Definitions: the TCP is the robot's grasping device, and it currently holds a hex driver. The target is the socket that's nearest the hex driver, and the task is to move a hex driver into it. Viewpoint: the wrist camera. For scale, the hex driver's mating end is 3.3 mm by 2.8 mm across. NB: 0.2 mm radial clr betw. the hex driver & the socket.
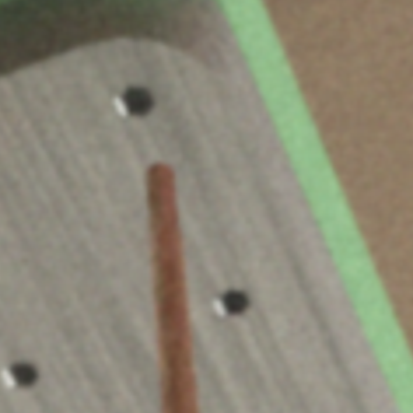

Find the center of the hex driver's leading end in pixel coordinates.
[159, 173]

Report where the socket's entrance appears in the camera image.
[136, 102]

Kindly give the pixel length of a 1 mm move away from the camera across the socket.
8.8

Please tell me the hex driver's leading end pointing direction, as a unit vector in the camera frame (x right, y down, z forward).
[-0.11, -0.75, 0.65]

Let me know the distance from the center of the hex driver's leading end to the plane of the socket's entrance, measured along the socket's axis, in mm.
11.7 mm

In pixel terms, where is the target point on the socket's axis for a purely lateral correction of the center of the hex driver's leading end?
[133, 160]

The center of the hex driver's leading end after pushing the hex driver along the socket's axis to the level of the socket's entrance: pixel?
[161, 114]

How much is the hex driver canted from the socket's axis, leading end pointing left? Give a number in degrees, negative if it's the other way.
4

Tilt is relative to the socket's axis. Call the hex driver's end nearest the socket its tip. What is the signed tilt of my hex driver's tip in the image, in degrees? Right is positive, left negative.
-4°

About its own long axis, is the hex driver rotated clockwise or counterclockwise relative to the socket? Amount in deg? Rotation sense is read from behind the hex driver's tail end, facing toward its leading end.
Unclear from this view: probably between 42° clockwise and 13° clockwise. A closer look or another angle would help.

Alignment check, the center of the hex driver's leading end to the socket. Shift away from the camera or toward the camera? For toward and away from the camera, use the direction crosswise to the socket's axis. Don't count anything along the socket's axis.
Toward

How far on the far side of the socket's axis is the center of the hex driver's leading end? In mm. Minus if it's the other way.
1.3

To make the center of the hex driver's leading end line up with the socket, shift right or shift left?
Left

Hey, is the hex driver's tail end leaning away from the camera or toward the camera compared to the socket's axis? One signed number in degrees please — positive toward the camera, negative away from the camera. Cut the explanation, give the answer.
-8

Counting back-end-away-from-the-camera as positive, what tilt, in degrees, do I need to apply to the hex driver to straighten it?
-8 degrees
